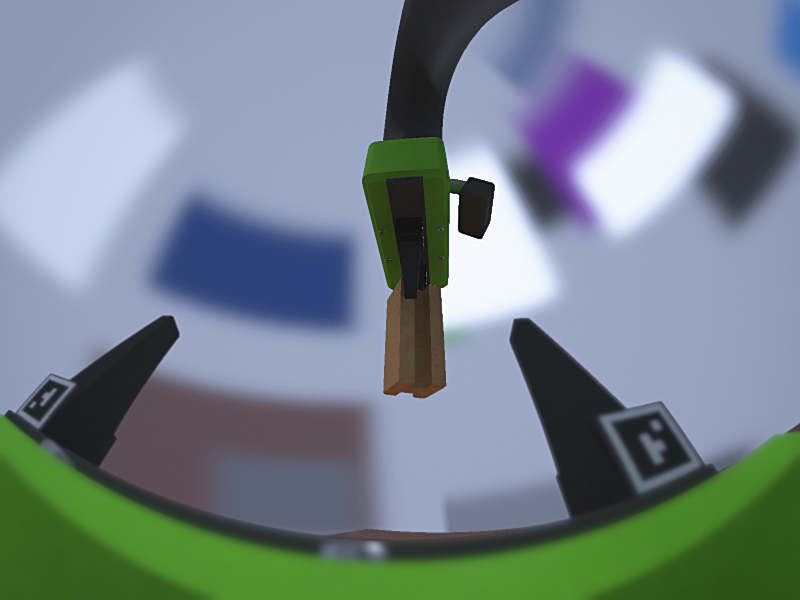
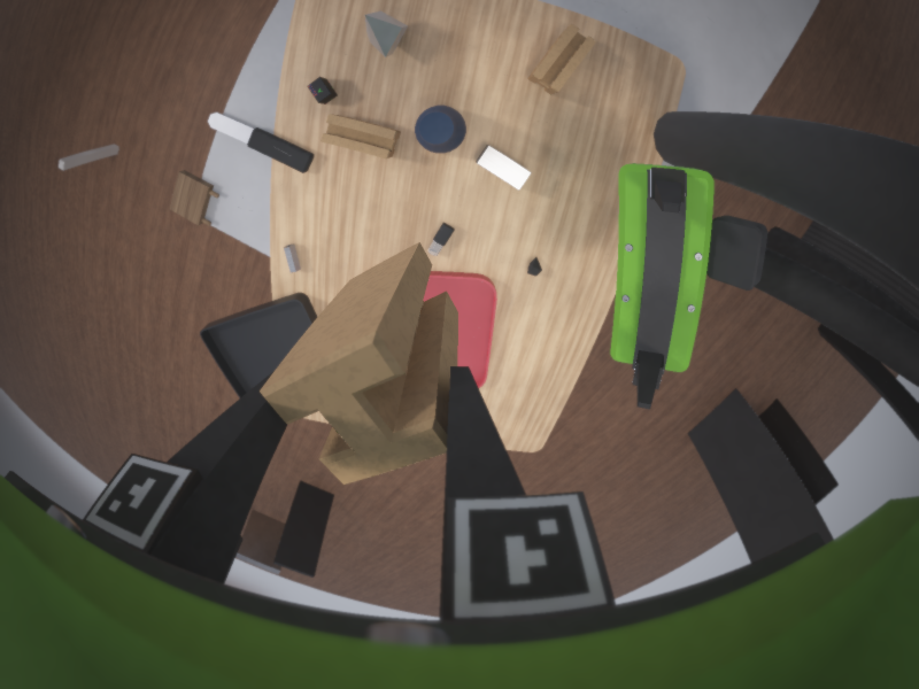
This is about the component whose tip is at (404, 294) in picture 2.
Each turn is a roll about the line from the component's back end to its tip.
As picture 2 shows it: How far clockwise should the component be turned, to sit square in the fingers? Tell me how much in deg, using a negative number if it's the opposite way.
+27

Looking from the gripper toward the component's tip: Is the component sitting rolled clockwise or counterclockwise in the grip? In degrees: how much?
counterclockwise, 27°
